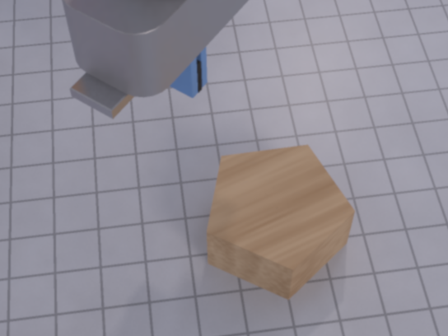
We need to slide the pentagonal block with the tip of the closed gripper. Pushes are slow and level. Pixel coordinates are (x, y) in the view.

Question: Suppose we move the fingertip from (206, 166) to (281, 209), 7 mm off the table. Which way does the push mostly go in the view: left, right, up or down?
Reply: right

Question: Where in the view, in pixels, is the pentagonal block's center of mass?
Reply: (275, 217)

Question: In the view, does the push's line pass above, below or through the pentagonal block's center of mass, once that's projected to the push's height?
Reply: Above it

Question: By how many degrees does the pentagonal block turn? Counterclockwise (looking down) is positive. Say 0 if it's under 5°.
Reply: -17
